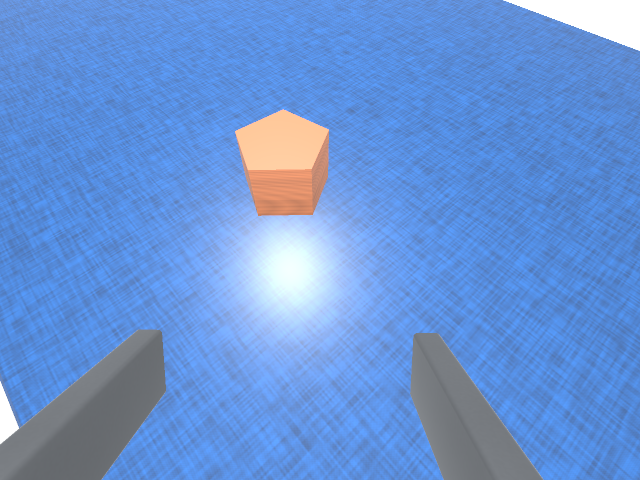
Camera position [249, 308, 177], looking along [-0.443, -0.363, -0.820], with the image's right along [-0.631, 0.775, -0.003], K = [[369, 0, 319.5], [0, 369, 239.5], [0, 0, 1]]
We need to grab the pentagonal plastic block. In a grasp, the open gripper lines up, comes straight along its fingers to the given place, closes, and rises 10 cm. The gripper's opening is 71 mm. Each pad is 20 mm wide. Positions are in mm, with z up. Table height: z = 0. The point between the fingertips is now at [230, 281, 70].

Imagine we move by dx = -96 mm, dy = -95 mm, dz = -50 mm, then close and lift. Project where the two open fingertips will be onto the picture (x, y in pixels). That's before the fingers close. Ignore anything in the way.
[225, 164] and [341, 165]

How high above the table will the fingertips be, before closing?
19 mm

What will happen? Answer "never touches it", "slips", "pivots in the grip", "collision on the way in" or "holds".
holds

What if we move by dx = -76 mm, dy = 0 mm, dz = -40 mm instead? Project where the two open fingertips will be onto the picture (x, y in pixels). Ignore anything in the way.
[327, 260] and [479, 261]

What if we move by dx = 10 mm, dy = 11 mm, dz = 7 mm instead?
[150, 413] and [435, 417]

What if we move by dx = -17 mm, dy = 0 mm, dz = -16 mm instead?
[221, 336] and [428, 339]

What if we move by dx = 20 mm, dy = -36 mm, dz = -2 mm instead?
[37, 339] and [271, 342]

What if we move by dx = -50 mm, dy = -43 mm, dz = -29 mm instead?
[216, 234] and [373, 235]

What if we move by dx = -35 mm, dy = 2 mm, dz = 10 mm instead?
[251, 267] and [484, 270]

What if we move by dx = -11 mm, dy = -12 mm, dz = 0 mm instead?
[169, 309] and [396, 311]
